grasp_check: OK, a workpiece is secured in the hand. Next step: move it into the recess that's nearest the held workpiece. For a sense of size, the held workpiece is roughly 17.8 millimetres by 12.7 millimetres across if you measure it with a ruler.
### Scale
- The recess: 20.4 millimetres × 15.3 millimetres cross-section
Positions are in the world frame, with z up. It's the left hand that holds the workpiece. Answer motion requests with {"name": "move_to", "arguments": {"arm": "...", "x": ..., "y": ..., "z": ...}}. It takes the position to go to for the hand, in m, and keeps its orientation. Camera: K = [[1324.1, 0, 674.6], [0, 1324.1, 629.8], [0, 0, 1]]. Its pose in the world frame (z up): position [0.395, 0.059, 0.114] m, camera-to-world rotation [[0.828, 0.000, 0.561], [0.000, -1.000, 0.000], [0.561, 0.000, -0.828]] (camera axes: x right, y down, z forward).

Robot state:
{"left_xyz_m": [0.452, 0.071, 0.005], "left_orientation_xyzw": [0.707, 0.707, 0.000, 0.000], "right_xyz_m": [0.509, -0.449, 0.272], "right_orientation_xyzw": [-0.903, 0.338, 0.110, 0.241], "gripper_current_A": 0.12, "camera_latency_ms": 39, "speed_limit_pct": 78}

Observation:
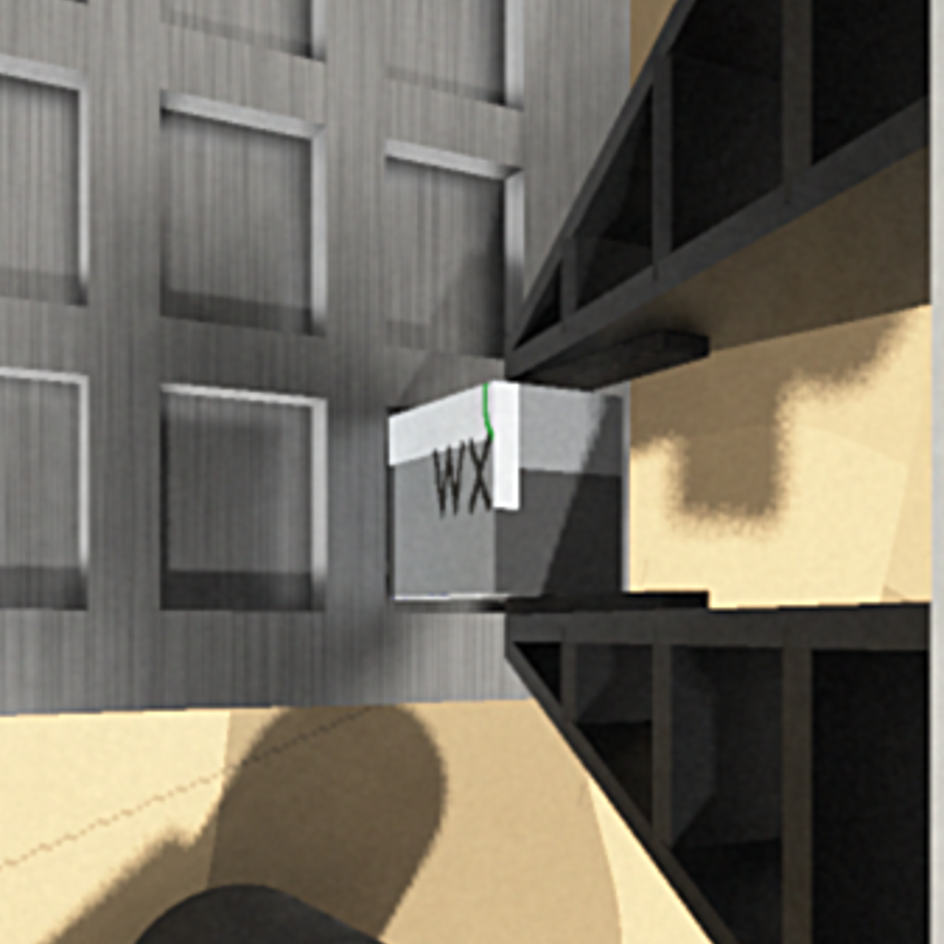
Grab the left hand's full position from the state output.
[0.452, 0.071, 0.005]
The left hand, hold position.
{"name": "move_to", "arguments": {"arm": "left", "x": 0.452, "y": 0.071, "z": 0.005}}
